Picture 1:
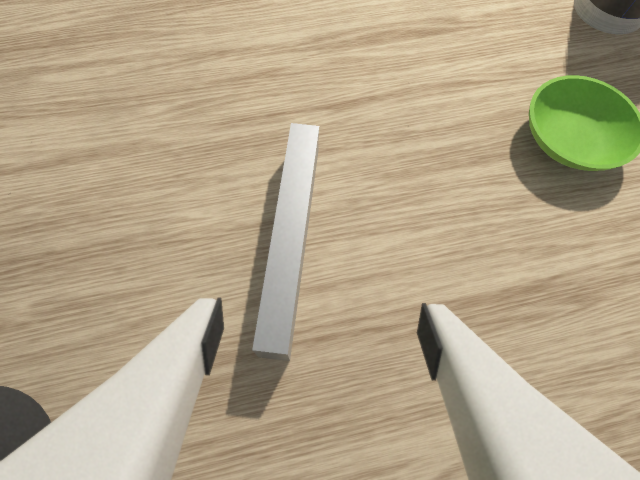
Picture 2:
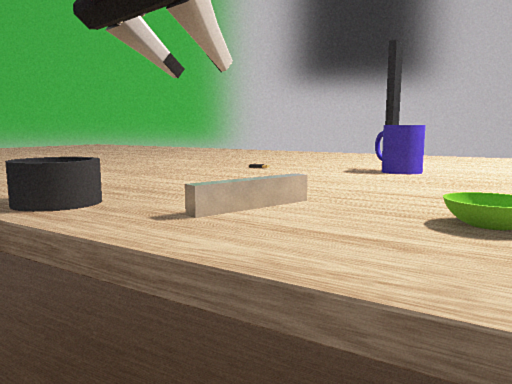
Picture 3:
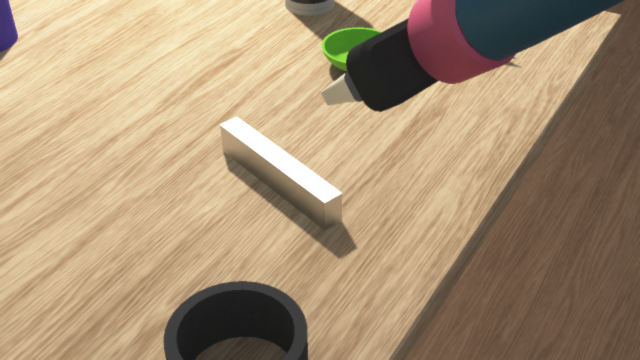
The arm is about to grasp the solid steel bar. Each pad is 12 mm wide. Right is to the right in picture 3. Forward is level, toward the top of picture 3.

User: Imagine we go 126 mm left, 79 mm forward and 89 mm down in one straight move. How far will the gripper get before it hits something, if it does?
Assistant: All the way
